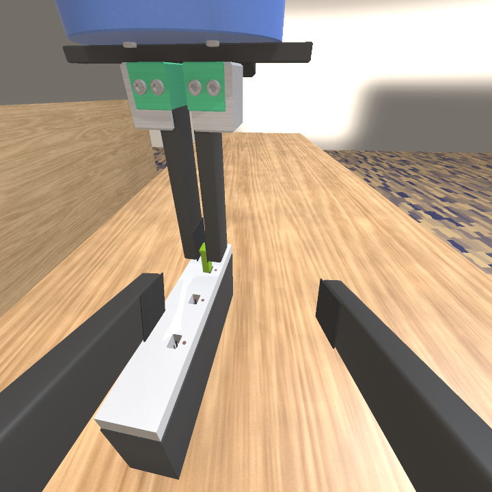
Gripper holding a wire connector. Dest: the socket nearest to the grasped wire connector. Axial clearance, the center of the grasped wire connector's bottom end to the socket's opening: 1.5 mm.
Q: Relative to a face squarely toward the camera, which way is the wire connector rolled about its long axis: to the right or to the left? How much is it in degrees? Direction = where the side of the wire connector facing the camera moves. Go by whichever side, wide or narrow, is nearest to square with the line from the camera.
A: Unclear from this view: somewhere between 32 deg left and 4 deg right. A closer look or another angle would help.
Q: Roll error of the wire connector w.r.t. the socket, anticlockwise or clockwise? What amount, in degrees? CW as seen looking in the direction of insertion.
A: Unclear from this view: probably between 18 deg clockwise and 19 deg anticlockwise. A closer look or another angle would help.
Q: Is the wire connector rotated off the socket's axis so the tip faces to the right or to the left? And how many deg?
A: Right, 1 deg
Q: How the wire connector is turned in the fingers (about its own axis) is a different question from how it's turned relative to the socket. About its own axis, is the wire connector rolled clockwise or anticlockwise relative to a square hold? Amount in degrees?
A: Can't tell exactly from this view: probably between 4 deg clockwise and 32 deg anticlockwise. A closer look or another angle would help.
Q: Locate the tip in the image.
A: [207, 269]
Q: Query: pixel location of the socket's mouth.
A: [208, 269]
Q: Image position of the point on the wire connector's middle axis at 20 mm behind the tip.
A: [205, 247]
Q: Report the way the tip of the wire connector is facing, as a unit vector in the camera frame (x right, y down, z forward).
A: [0.00, 0.80, 0.60]
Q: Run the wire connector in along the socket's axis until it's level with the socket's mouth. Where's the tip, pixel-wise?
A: [207, 270]
